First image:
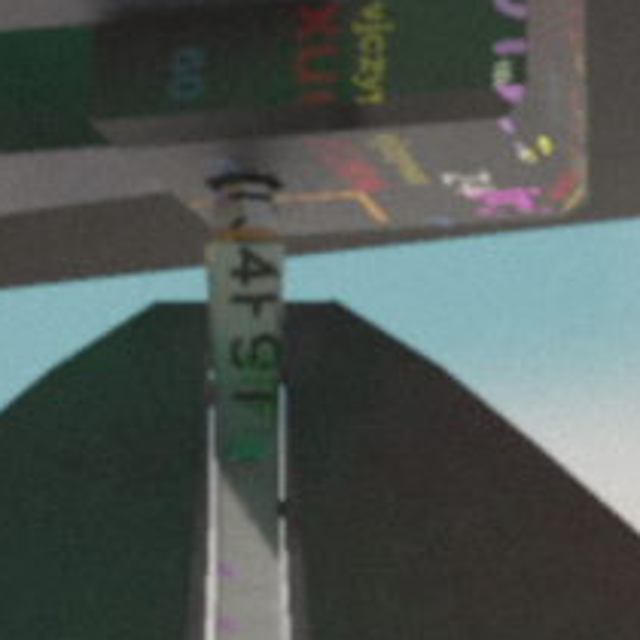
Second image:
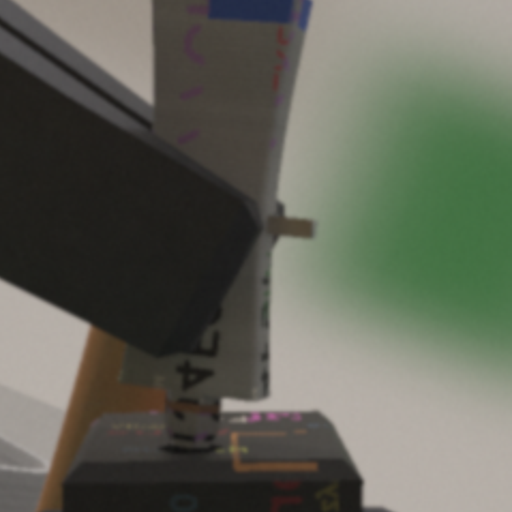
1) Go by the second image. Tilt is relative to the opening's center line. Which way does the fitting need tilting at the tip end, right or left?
Right
